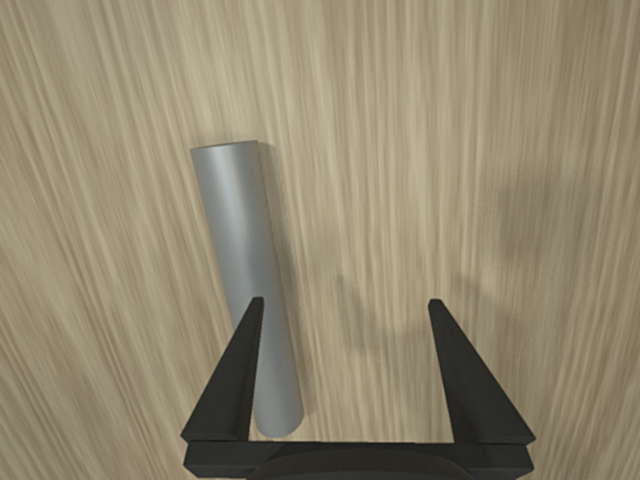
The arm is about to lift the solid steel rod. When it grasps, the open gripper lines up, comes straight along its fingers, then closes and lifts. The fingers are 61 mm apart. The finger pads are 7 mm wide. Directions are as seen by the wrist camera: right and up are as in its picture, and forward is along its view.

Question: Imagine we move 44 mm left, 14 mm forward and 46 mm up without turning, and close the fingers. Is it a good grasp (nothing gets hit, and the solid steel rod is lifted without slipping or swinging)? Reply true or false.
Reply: false

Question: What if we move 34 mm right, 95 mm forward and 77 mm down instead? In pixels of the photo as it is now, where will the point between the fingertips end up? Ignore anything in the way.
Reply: [387, 391]

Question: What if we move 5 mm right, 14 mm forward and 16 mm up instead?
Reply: [355, 257]
